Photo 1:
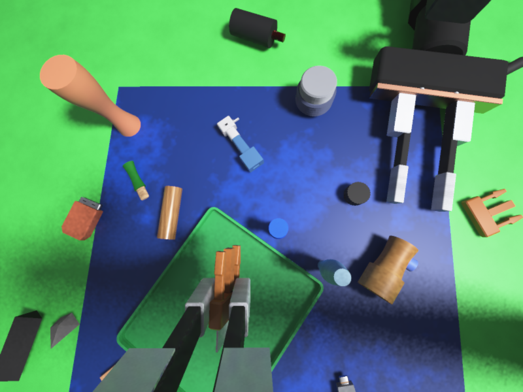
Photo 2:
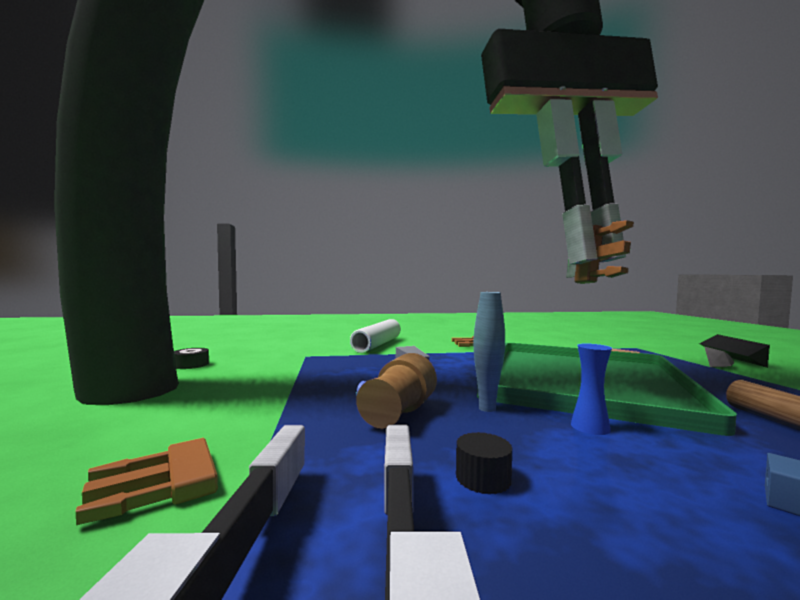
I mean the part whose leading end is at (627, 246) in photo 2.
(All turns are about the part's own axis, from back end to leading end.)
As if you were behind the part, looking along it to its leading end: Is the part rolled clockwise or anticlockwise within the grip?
anticlockwise
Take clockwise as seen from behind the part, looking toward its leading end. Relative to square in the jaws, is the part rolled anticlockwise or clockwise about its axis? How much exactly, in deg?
anticlockwise, 13.4 degrees
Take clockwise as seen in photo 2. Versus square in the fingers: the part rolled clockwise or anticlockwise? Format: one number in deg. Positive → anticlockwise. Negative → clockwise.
-13.4
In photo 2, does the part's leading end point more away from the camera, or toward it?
toward
